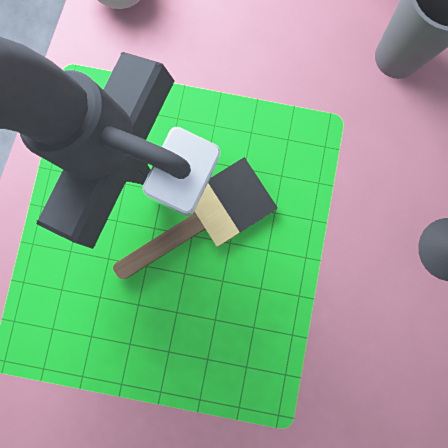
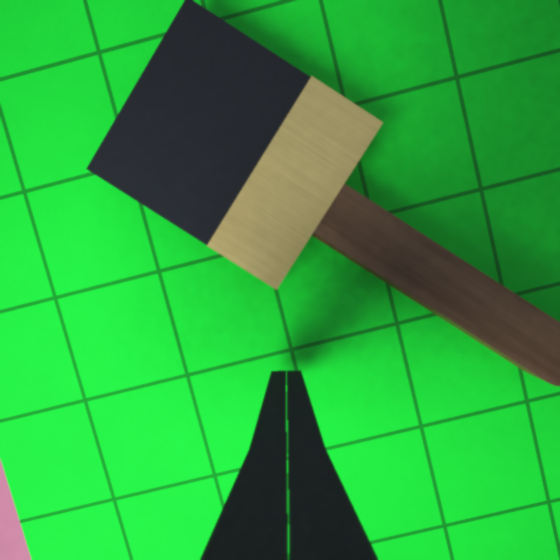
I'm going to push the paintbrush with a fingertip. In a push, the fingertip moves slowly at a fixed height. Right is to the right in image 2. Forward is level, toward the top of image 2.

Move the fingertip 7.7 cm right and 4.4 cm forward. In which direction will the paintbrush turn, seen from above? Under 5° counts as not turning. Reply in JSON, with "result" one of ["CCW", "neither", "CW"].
{"result": "CCW"}

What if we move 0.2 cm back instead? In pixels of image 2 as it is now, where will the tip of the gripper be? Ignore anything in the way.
(286, 382)
